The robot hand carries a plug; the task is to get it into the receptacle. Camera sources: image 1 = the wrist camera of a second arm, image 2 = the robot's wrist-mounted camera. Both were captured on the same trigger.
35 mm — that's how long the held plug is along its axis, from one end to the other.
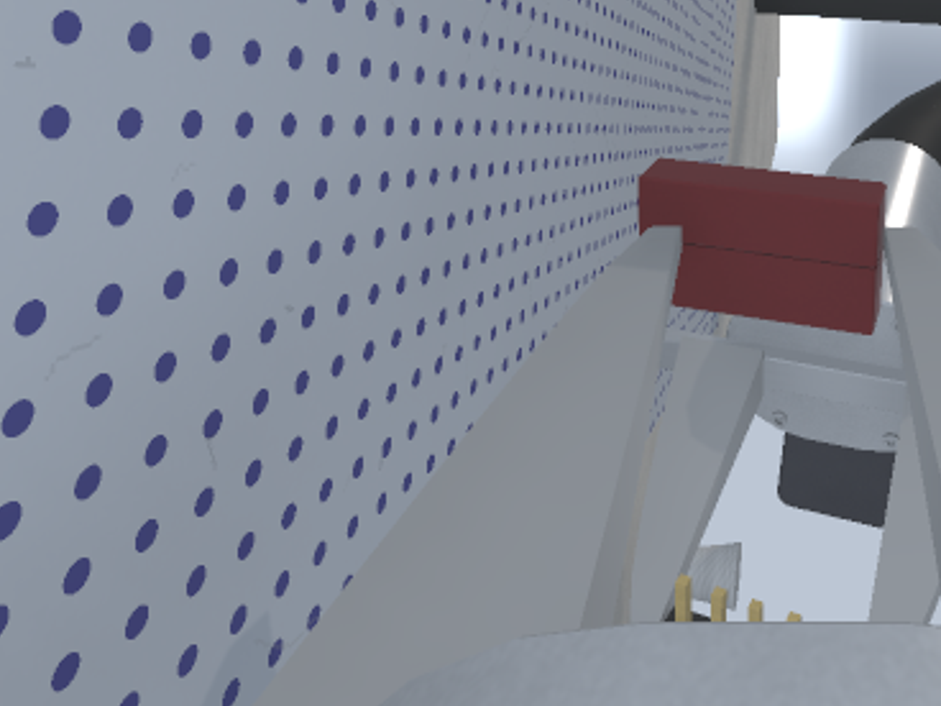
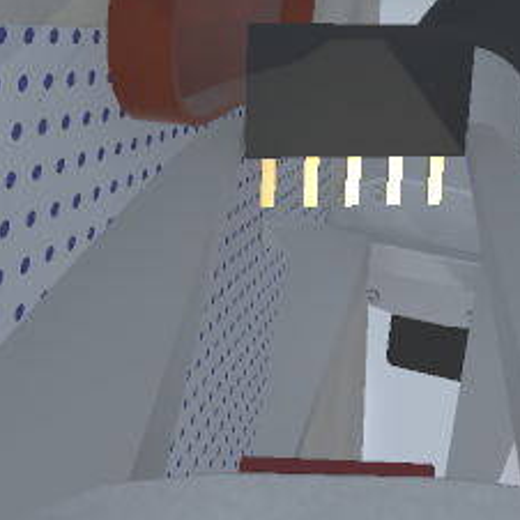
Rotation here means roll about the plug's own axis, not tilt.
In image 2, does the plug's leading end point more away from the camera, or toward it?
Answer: away
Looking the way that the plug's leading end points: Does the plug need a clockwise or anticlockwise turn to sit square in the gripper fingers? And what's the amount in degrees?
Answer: 7.7° clockwise
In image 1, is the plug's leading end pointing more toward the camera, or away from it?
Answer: toward
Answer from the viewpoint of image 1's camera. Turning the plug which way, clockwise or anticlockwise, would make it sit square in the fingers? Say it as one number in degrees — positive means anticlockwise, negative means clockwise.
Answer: 7.7
